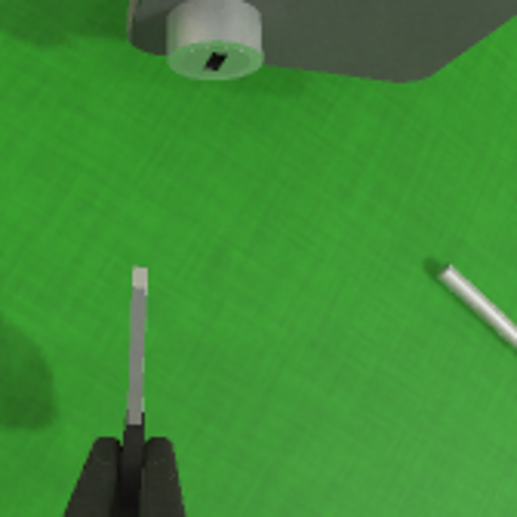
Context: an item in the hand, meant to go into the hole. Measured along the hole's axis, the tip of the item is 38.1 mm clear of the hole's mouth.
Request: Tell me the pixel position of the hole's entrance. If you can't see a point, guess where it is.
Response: (215, 61)
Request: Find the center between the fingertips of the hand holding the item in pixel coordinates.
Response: (133, 471)
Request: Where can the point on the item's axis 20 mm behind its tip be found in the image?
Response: (136, 379)
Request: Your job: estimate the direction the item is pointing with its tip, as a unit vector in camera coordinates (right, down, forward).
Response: [0.04, -0.98, -0.19]
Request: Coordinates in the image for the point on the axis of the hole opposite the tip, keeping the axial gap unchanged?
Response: (218, 266)
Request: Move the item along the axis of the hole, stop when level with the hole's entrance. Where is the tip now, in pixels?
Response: (142, 59)
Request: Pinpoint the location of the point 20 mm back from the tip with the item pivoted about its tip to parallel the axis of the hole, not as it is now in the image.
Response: (140, 384)
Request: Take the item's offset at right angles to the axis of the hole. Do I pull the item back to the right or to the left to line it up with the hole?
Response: right
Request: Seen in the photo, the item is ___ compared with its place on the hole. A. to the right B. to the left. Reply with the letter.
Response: B
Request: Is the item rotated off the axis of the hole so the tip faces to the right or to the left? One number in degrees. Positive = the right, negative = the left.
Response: 2.9
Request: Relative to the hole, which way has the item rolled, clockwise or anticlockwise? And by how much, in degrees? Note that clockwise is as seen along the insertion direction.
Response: Can't tell exactly from this view: probably between 13.0° clockwise and 23.0° anticlockwise. I'd look again from closer, or from another side.
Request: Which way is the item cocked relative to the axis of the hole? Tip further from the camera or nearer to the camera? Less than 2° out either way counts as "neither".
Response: nearer
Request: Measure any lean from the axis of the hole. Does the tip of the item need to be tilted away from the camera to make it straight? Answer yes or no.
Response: yes
